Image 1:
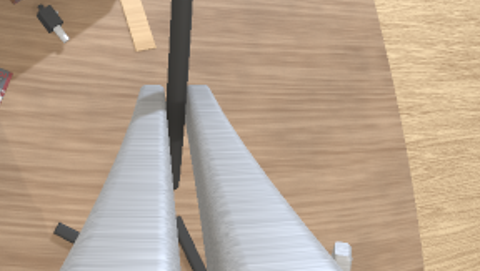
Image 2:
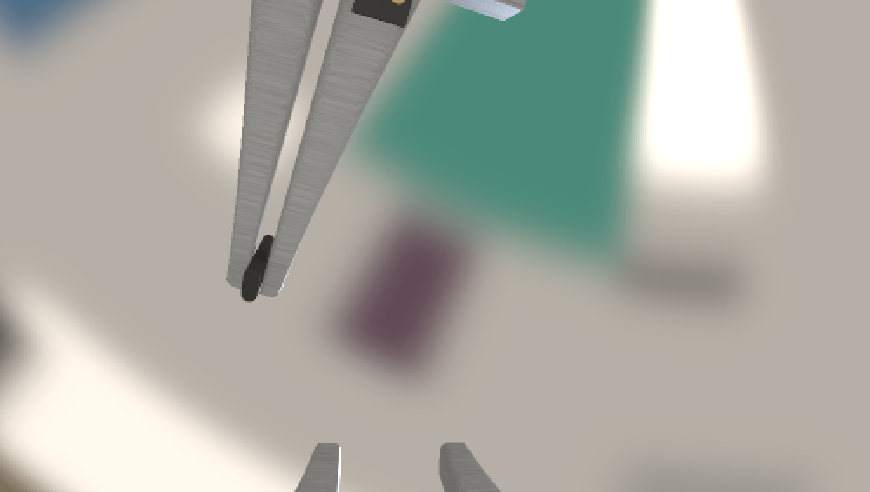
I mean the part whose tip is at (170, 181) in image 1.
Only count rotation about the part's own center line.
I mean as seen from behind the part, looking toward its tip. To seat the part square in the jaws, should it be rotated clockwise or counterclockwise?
counterclockwise
